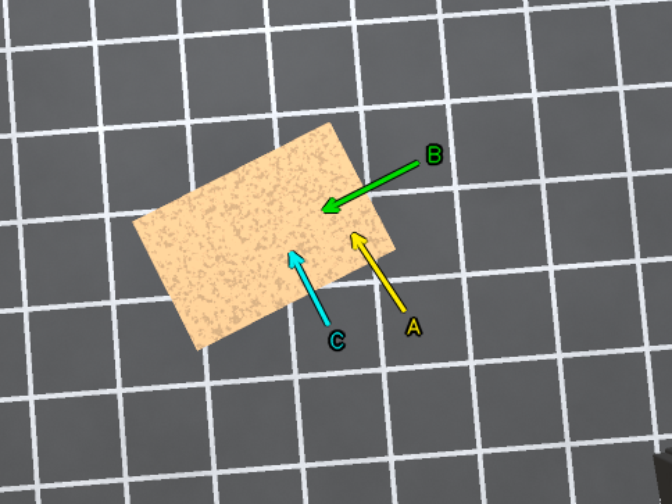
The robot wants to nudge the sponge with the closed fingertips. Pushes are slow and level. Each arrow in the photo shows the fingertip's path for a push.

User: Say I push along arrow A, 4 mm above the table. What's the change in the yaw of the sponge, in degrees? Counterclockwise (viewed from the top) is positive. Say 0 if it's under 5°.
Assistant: 20
